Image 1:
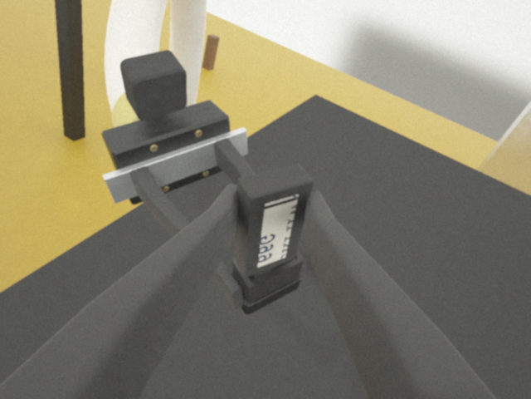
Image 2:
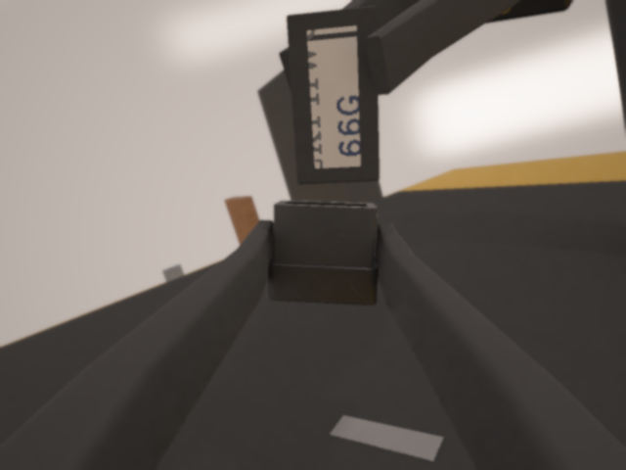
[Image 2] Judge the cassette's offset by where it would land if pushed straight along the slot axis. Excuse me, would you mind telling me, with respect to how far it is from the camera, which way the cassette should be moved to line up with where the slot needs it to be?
Nearer the camera
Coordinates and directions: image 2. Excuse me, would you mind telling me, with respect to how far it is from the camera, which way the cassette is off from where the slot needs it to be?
Too far from the camera
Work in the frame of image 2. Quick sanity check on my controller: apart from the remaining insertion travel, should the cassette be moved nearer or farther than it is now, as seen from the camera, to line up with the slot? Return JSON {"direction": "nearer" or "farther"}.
{"direction": "nearer"}
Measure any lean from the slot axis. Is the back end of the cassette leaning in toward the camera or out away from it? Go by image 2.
toward
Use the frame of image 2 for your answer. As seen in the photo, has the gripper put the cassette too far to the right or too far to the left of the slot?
It has put it too far to the right.
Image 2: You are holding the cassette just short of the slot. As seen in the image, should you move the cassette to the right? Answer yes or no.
No
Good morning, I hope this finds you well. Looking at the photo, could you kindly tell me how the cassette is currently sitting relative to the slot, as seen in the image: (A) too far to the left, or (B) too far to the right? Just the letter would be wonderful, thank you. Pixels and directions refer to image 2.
B
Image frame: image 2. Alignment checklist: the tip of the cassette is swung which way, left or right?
right
